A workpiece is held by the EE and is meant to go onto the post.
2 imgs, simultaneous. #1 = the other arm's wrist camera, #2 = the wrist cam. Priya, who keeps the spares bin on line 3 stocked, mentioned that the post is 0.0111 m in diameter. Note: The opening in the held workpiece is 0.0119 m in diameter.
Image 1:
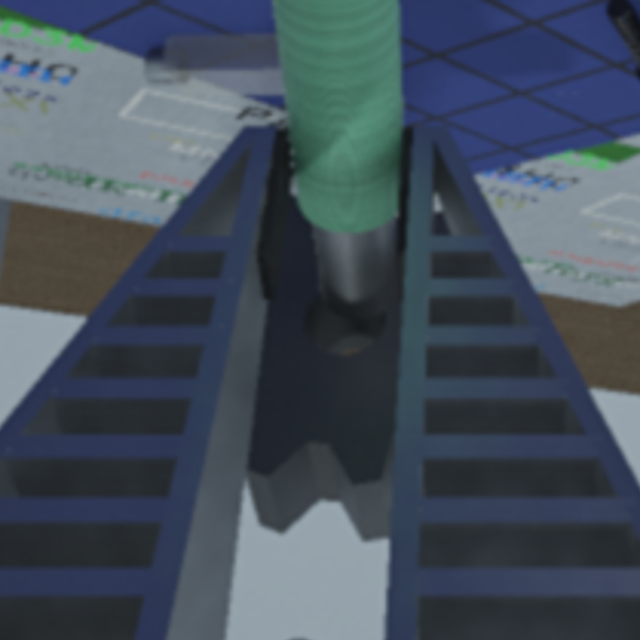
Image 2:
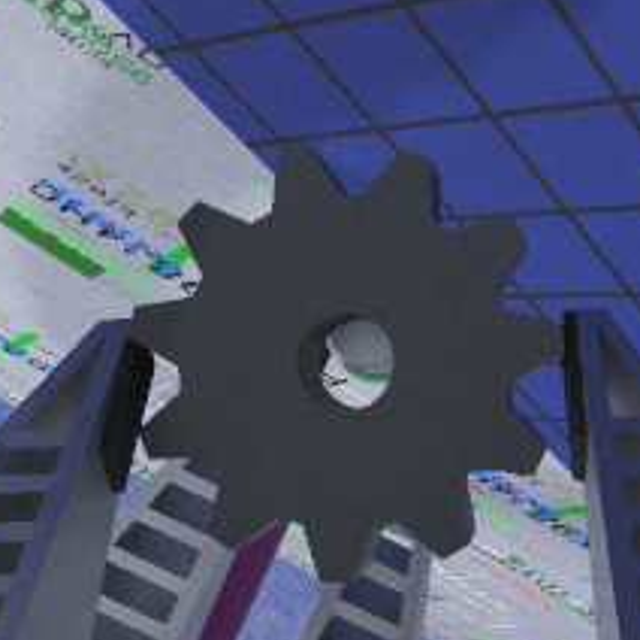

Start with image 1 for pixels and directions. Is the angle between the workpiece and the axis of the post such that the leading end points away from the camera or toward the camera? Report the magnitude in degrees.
Away, 1°
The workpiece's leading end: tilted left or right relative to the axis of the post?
Left
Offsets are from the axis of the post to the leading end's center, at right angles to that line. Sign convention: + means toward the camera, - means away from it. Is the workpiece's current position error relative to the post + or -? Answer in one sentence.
The error is +.
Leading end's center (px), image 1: [344, 320]
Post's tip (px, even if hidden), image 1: [359, 291]
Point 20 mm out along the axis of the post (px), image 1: [365, 367]
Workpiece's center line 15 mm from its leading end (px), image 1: [353, 378]
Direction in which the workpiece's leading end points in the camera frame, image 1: [-0.02, -0.68, -0.73]
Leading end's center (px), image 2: [363, 363]
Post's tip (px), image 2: [364, 330]
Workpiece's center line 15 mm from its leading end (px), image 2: [346, 361]
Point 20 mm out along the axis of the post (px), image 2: [348, 323]
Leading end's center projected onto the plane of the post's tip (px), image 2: [364, 364]
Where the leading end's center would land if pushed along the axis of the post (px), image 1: [344, 315]
